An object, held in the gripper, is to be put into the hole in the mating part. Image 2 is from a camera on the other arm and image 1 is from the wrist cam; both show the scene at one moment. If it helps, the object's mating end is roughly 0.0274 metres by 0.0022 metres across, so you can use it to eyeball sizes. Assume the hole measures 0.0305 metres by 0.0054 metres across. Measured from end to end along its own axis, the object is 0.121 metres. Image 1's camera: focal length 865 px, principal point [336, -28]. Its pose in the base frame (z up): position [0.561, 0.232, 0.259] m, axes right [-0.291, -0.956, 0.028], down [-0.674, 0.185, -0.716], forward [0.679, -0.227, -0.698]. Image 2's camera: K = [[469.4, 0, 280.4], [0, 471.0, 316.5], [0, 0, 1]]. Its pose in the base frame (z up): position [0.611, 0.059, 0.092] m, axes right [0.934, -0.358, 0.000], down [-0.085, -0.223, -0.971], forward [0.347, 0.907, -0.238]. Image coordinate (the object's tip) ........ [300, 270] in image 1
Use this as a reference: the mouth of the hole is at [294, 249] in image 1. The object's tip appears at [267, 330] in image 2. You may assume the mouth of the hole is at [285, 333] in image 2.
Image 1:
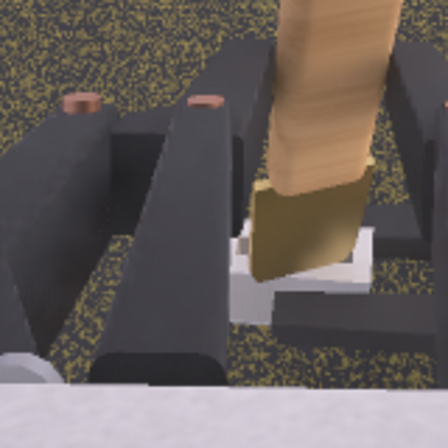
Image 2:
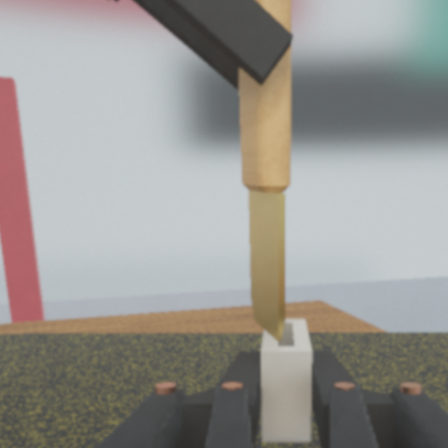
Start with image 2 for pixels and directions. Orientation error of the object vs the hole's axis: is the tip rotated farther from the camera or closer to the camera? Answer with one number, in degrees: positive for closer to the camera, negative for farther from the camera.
-4
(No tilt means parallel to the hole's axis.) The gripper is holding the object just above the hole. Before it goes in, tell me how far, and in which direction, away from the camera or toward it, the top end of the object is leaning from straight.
4 degrees, toward the camera
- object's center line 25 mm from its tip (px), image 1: [307, 220]
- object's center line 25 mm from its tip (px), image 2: [266, 257]
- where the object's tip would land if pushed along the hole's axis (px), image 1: [300, 273]
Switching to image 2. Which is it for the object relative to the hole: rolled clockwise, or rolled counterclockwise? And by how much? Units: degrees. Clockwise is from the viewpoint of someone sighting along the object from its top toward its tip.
22° counterclockwise
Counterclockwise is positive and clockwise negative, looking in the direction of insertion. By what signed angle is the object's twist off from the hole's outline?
+22°
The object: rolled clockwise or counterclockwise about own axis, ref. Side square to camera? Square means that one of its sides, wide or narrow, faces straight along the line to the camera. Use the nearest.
counterclockwise
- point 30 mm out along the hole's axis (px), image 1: [293, 187]
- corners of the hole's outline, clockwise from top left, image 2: [278, 322], [292, 322], [294, 346], [277, 346]
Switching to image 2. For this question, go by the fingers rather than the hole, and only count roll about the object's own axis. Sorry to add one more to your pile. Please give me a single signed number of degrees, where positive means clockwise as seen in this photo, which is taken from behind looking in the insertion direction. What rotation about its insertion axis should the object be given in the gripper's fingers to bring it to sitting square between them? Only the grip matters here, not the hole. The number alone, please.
18
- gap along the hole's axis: 1.6 mm
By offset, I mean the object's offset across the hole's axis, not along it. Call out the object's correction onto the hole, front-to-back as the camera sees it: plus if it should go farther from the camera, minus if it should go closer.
+2.0 mm
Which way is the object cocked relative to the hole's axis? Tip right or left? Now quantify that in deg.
0°
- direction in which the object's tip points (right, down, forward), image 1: [-0.10, 0.71, 0.70]
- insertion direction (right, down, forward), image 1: [-0.02, 0.72, 0.70]
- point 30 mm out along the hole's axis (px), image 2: [286, 245]
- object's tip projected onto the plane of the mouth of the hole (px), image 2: [267, 335]
